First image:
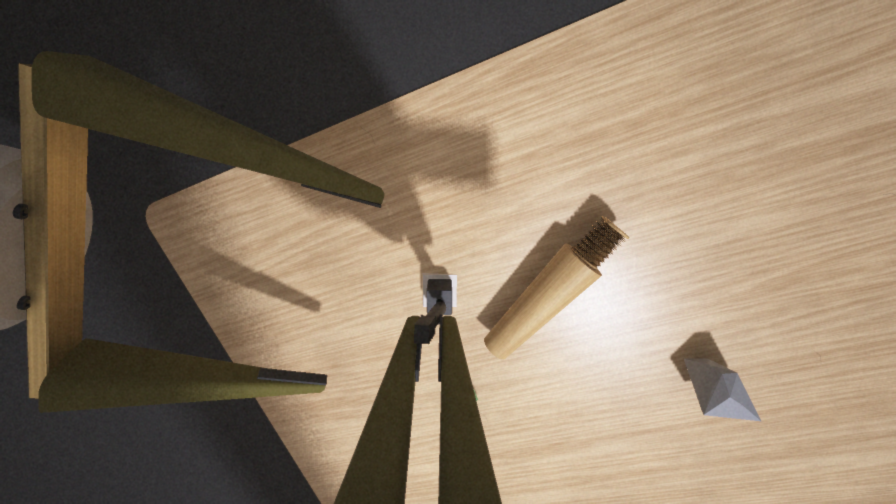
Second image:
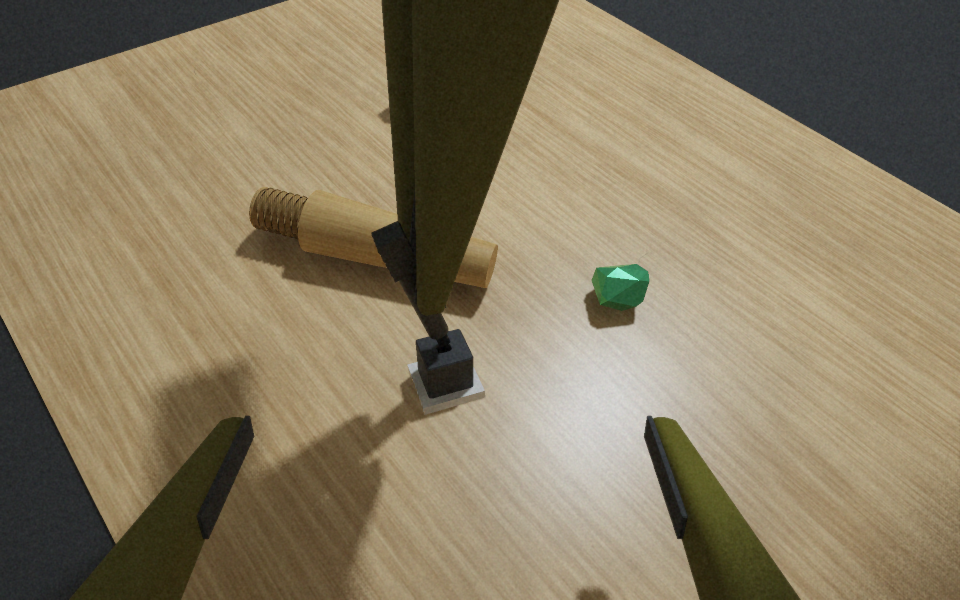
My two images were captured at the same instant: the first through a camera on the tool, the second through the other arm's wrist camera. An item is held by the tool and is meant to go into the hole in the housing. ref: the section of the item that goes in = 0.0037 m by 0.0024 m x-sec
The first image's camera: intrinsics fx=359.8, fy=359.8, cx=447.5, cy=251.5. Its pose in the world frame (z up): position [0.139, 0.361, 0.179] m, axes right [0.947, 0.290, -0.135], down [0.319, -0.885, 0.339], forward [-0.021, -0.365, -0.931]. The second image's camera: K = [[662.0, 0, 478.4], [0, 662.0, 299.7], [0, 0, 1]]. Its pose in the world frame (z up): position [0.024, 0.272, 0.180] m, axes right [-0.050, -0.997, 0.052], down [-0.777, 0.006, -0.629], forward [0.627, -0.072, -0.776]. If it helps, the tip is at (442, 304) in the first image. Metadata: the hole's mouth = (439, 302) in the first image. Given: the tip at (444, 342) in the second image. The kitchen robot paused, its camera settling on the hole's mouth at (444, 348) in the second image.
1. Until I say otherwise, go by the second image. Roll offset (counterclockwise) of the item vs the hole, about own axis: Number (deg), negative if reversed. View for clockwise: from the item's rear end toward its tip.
0
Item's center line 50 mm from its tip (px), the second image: (391, 242)
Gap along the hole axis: 0.7 mm

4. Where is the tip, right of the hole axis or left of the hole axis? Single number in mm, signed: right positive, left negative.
+0.2
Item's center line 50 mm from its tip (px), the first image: (423, 332)
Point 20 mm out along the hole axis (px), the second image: (441, 300)

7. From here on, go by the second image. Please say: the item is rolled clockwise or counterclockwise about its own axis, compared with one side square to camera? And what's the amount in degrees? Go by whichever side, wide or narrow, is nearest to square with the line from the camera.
Clockwise, 4°

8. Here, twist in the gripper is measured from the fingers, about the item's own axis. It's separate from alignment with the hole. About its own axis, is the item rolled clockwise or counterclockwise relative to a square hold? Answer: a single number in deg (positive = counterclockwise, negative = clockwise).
-1
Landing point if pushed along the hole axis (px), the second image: (444, 344)
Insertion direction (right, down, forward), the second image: [-0.01, 0.72, 0.69]

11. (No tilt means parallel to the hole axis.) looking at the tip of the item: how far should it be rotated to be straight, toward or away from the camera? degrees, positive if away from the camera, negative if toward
-12°

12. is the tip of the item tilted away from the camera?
yes

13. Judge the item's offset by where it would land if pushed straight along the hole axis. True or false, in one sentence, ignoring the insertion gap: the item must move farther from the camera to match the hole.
False, it must not move farther from the camera.

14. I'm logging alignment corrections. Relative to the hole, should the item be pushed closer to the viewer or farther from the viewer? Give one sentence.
It should be pushed closer to the viewer.
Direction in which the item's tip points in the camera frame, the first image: [0.13, -0.06, 0.99]
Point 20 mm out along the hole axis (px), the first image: (438, 323)

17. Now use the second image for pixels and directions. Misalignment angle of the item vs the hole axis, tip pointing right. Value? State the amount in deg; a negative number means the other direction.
+13

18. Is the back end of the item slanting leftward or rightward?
It slants leftward.
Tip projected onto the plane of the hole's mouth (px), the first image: (442, 304)

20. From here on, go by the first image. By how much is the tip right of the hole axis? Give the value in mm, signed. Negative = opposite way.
+1.6

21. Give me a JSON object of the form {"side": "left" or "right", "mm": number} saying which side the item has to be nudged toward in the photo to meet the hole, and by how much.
{"side": "left", "mm": 1.6}

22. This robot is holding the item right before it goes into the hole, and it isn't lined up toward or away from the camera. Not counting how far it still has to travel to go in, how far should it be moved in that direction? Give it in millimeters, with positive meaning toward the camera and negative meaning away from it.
+0.6 mm
